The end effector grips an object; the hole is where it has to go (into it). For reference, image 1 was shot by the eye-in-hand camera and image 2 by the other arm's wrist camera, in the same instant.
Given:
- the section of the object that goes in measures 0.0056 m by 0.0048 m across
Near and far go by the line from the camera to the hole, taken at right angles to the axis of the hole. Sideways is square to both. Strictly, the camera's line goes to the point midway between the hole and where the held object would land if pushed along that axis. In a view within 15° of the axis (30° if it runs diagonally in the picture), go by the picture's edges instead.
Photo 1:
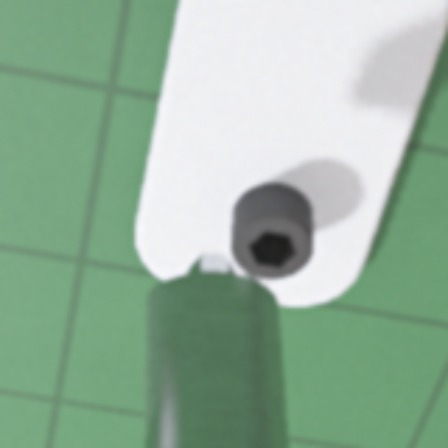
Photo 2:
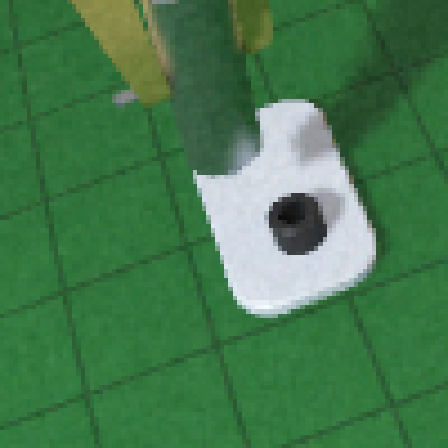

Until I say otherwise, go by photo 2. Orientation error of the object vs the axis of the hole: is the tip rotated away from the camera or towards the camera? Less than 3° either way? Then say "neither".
away

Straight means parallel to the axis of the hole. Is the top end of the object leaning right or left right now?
Right

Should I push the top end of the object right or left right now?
Left

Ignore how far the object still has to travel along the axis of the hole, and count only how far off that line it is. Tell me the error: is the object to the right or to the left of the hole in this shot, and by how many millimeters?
To the left, 7.9 millimeters

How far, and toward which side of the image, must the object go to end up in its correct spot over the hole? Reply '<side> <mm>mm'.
right 7.9mm

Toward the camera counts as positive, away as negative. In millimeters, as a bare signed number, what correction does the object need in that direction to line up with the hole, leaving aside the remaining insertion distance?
5.2

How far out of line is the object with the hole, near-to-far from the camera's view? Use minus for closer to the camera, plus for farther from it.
+5.2 mm

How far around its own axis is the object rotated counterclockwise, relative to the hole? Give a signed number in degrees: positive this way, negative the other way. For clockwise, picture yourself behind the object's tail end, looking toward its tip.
4
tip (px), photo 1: (211, 264)
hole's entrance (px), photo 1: (272, 249)
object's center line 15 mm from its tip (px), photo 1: (214, 375)
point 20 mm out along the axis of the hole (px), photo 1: (274, 367)
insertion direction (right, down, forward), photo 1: [0.04, -0.70, 0.72]
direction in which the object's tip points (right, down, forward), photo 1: [-0.01, -0.80, 0.60]
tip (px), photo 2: (229, 168)
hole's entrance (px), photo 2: (292, 212)
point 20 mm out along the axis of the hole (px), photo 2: (266, 137)
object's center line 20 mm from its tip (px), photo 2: (211, 98)
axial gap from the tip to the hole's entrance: 11.1 mm
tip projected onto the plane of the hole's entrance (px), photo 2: (245, 208)
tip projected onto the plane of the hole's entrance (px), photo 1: (214, 203)

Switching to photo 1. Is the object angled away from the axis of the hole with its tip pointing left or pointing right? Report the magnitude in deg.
3° left

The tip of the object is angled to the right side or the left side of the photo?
It is angled to the left side.
